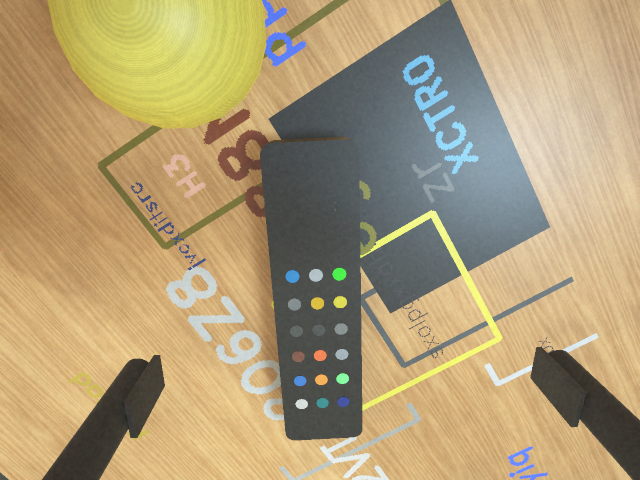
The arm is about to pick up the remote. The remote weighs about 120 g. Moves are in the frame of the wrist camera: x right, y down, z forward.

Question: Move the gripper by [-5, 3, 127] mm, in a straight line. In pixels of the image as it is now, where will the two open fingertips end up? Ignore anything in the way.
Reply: [240, 304] and [410, 301]

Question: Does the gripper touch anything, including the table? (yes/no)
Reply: yes
